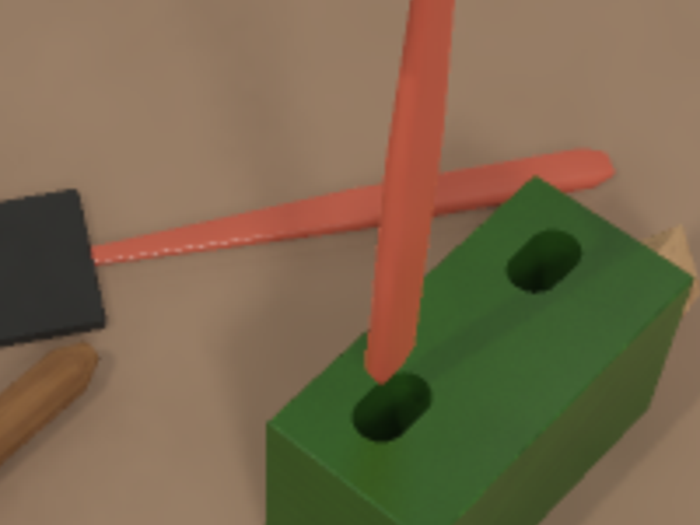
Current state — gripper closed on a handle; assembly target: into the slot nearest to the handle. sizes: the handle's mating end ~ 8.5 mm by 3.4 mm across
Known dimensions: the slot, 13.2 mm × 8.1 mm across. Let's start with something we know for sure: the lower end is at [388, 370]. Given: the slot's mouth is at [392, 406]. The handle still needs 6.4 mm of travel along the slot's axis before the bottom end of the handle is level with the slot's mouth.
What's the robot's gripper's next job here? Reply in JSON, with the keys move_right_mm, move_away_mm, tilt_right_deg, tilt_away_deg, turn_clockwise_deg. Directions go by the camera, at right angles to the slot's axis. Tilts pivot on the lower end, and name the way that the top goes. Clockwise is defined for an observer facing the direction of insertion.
{"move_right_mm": 1.2, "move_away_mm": -1.8, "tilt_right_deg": 0, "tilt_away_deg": 0, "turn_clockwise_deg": 0}
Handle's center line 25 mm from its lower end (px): [401, 260]
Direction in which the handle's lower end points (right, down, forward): [0.04, 0.54, 0.84]
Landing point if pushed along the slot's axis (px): [385, 395]
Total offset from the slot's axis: 2 mm
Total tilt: 0°
